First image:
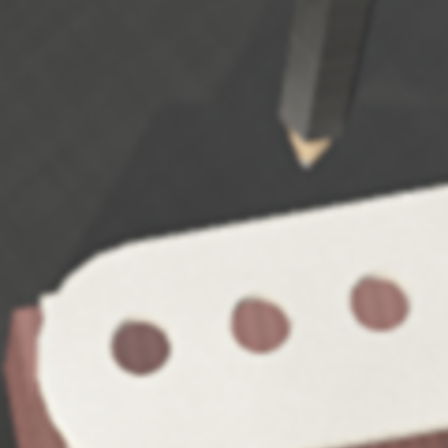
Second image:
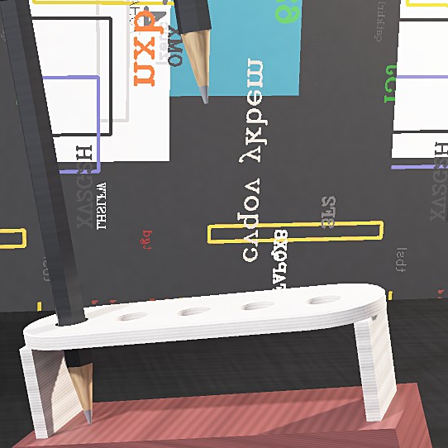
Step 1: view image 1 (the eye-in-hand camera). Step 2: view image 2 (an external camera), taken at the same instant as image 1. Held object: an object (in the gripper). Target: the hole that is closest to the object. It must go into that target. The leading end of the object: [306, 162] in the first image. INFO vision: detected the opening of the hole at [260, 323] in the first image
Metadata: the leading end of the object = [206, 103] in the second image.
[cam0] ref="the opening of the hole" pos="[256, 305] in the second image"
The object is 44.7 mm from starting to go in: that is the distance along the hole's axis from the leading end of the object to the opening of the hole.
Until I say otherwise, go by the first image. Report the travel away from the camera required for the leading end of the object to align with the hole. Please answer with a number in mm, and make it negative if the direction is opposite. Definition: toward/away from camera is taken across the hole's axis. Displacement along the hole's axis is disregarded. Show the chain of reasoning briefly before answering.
The first image: leading end at [306, 162], hole at [260, 323]
The second image: leading end at [206, 103], hole at [256, 305]
Let g be the gap along the axis, d the offset away from the first image's camera, and s the offset to the right in the first image
s ≈ 2.0 mm
In the first image it looks 16.3 mm out along the axis: 0.27 g + 0.96 d - 0.01 s = 16.3
In the second image it looks 43.3 mm out along the axis: 0.98 g - 0.16 d + 0.12 s = 43.3
Solving: g = 44.7 mm, d = 4.4 mm
Answer: -4.4
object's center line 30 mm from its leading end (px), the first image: [327, 46]
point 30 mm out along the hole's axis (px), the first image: [273, 245]
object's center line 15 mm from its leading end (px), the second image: [195, 30]
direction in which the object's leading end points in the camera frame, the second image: [0.16, 0.97, 0.20]
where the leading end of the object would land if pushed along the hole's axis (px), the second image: [237, 310]
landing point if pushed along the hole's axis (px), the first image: [283, 290]
